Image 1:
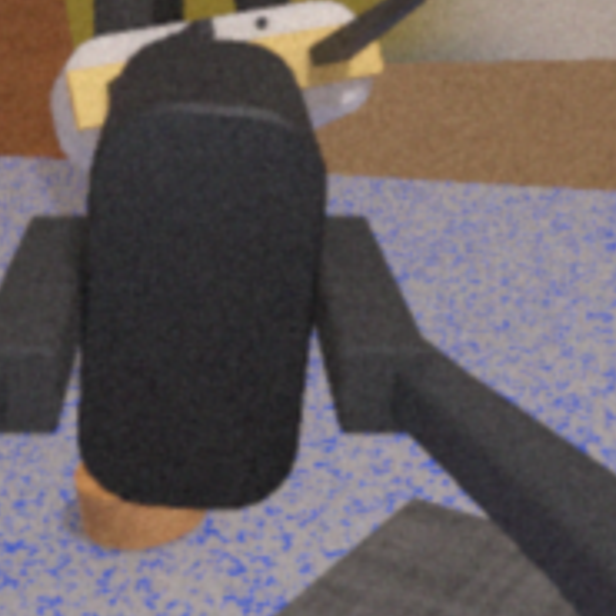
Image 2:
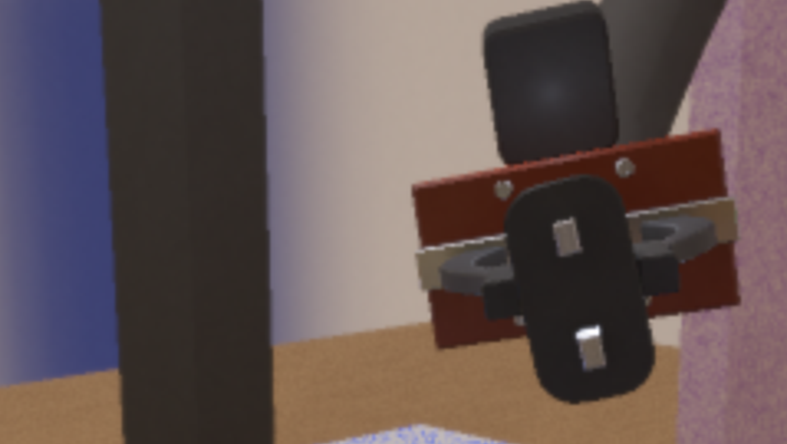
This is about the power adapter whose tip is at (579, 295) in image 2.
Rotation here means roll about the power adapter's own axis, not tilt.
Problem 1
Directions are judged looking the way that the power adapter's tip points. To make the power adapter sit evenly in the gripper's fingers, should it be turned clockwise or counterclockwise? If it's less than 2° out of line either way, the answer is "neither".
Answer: Counterclockwise
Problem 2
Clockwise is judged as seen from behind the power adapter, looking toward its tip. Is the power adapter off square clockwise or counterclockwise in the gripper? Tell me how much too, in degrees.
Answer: Clockwise, 4°
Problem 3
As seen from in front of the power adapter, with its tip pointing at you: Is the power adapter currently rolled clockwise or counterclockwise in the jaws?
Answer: Counterclockwise
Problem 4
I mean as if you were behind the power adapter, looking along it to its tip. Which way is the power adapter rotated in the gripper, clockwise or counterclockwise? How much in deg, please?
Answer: Clockwise, 4°
